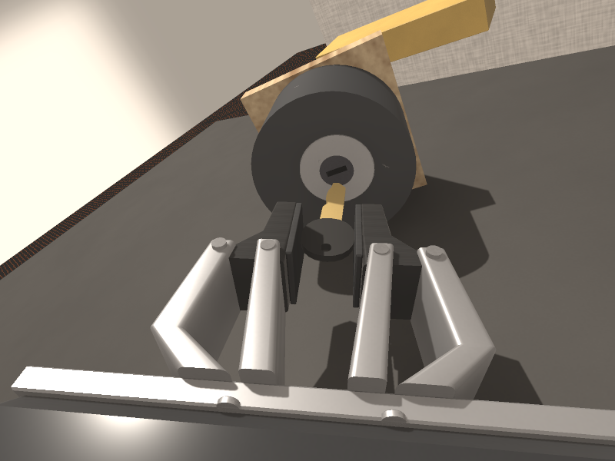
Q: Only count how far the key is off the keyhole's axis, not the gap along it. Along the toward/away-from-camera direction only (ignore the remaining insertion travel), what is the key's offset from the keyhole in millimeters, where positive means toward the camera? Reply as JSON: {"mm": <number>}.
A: {"mm": -5.8}

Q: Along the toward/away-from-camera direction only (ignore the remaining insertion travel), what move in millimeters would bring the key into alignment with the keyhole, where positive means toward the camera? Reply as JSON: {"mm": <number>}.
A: {"mm": 5.8}

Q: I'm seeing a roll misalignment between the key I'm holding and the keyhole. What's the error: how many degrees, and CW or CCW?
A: 23° CW

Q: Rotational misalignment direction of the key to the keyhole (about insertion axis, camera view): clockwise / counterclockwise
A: clockwise

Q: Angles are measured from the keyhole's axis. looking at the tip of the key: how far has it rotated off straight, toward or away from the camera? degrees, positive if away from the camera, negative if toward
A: -6°

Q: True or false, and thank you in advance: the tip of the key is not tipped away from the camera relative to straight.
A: True

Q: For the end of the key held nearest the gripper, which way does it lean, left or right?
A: left

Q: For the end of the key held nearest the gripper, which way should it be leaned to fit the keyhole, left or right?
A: right
